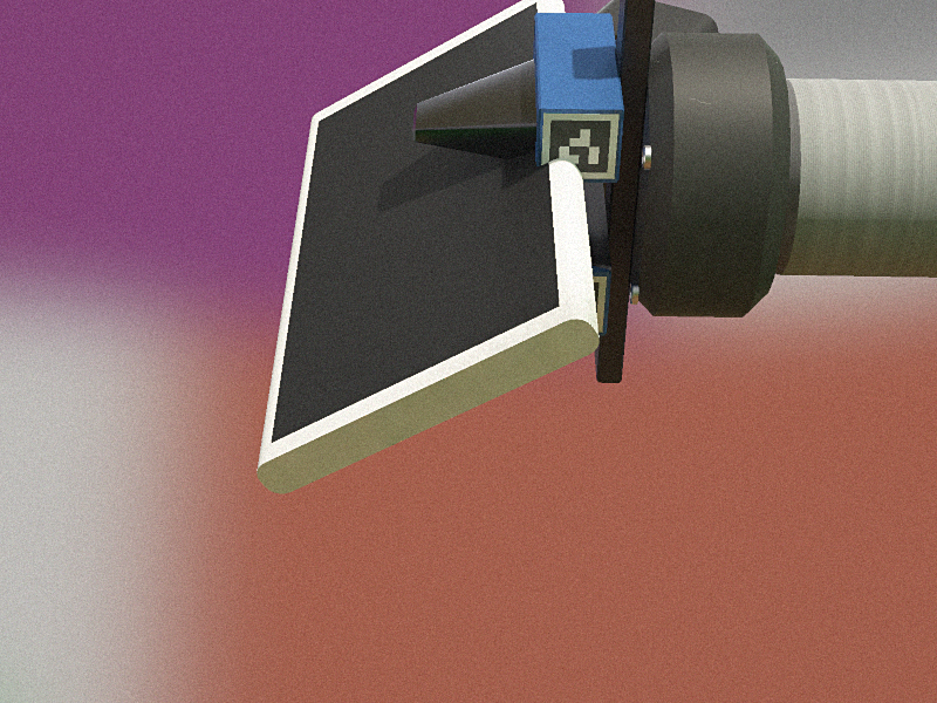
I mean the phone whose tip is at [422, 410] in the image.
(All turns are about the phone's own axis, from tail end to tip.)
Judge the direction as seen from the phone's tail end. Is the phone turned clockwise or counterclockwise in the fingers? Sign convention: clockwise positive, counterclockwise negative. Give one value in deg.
31.6
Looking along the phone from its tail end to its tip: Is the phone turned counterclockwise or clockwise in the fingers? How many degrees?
31.6 degrees clockwise
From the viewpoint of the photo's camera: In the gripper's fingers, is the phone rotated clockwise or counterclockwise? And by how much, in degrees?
31.6 degrees counterclockwise
